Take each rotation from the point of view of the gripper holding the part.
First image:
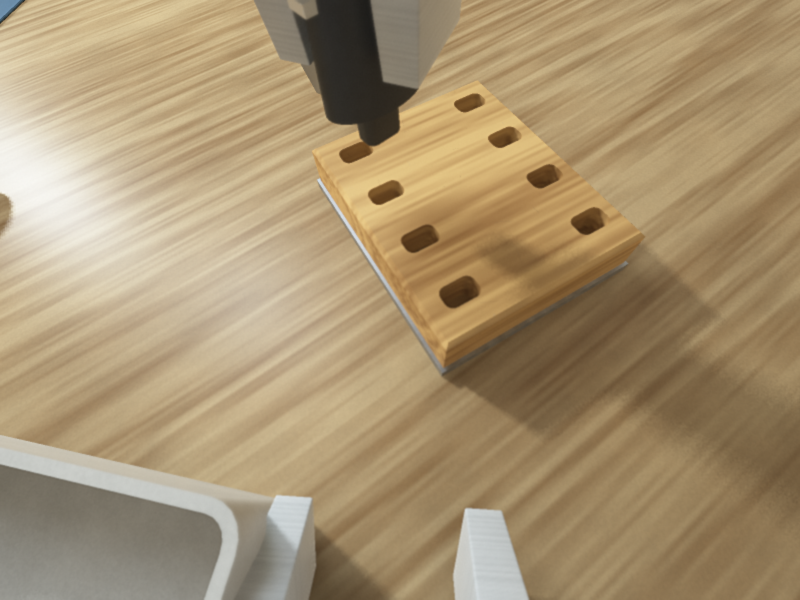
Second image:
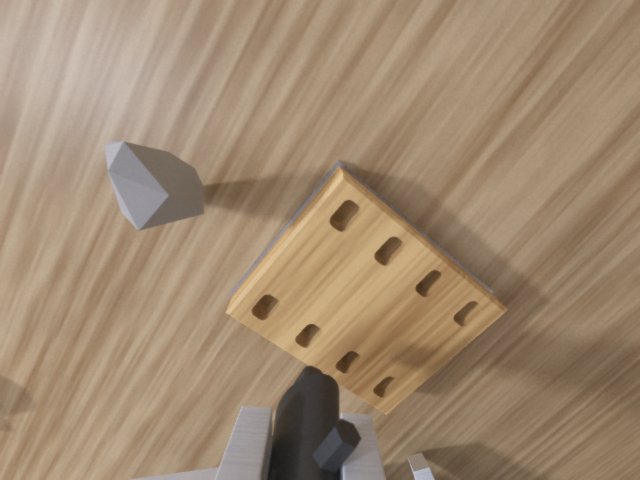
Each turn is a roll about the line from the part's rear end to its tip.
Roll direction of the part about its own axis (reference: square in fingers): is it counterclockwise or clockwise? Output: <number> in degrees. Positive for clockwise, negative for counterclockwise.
26
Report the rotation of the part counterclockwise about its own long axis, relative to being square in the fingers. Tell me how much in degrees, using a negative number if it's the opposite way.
-26
